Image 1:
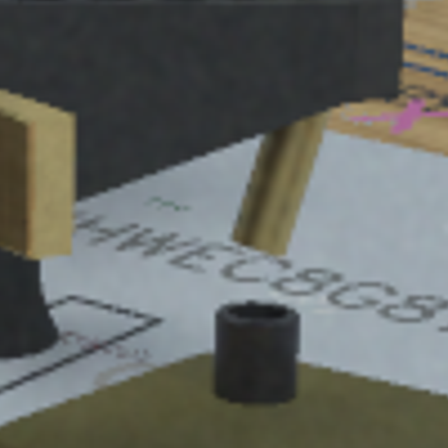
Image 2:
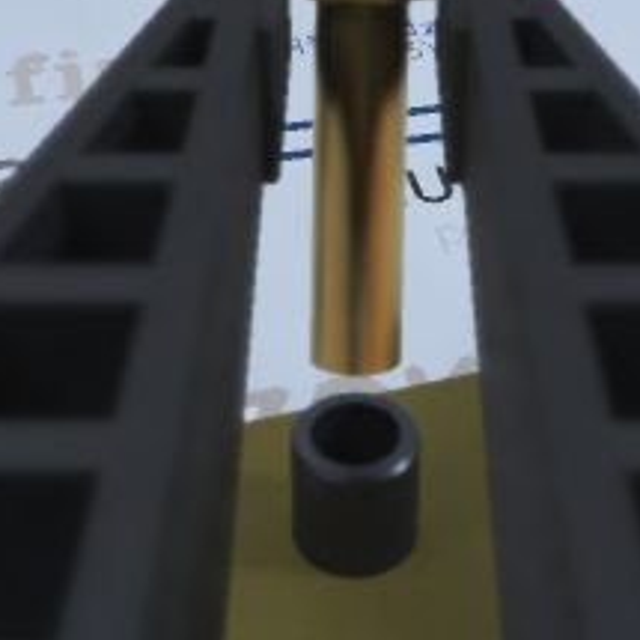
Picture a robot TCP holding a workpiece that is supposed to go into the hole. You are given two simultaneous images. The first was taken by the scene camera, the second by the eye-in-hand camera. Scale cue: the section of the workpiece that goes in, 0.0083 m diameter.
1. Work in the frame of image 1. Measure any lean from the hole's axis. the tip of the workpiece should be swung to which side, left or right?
right
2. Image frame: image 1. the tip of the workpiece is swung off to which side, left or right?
left
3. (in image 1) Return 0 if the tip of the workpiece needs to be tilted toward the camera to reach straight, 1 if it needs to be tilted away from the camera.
1
